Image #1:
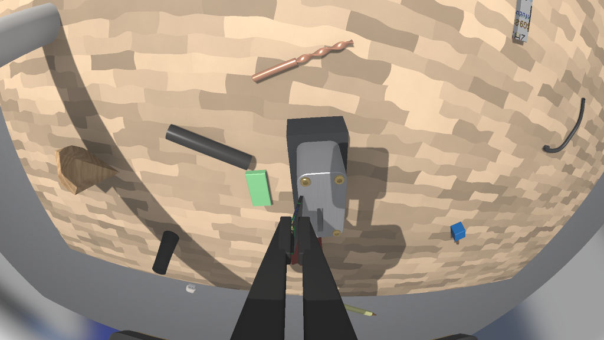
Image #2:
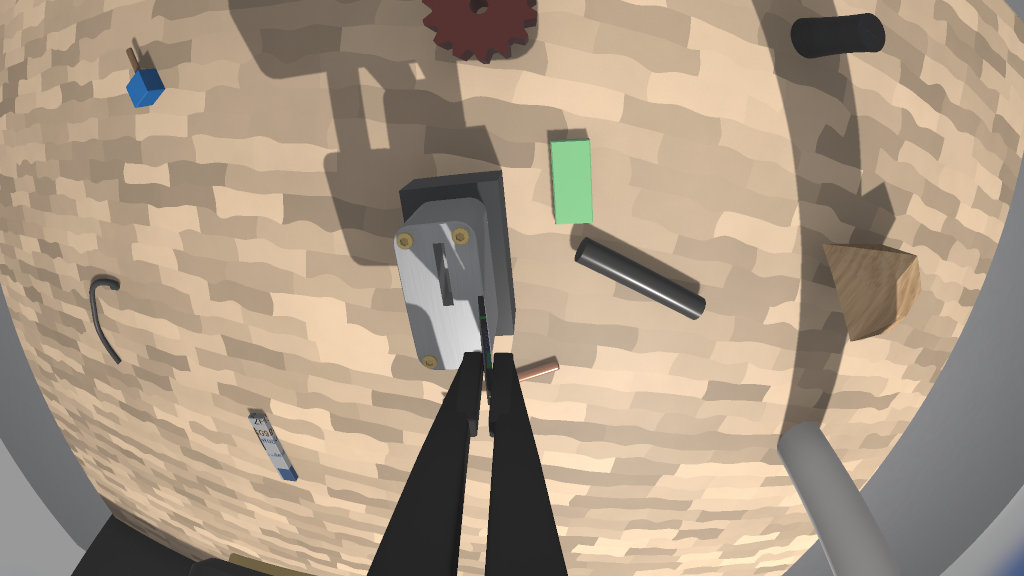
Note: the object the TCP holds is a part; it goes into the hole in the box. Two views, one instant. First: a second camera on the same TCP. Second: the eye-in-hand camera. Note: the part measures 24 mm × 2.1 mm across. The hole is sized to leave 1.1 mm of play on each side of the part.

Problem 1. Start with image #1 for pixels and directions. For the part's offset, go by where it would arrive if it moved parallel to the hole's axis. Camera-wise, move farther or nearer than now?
Farther
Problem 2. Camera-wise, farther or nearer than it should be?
Nearer
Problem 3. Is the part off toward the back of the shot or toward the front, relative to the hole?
Toward the front
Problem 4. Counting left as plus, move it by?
-13.3 mm
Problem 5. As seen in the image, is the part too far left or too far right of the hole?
Too far left
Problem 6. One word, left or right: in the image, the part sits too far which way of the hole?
left
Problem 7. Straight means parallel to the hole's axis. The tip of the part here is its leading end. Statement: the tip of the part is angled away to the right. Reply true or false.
true
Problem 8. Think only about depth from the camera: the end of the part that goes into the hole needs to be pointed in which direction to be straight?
Toward the camera
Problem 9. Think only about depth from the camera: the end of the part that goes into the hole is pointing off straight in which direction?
Away from the camera
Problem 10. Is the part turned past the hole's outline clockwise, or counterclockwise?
clockwise
